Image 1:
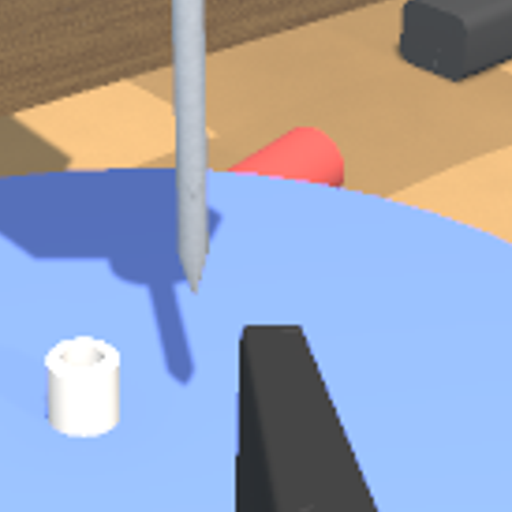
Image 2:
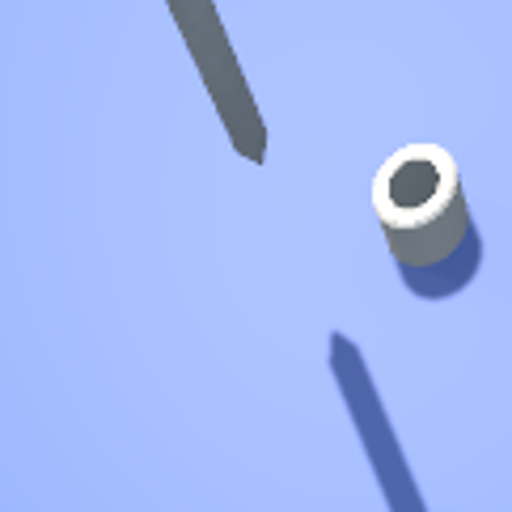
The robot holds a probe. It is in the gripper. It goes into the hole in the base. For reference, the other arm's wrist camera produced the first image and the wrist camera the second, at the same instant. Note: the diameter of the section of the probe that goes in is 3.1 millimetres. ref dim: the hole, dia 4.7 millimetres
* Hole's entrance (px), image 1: x=82, y=355
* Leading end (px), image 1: x=194, y=294
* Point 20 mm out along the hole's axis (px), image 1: x=78, y=188
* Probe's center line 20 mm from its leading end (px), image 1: x=190, y=109
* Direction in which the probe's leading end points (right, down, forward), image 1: [0.04, 0.90, 0.44]
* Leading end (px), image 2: x=260, y=162
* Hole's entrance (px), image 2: x=413, y=183
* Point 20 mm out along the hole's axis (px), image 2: x=372, y=56
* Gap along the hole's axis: 9.3 mm
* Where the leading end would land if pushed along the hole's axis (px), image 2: x=285, y=214
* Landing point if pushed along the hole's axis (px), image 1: x=193, y=370
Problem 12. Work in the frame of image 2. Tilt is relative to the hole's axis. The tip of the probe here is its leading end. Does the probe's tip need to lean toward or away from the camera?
It needs to lean toward the camera.
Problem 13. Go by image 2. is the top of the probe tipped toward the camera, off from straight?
yes
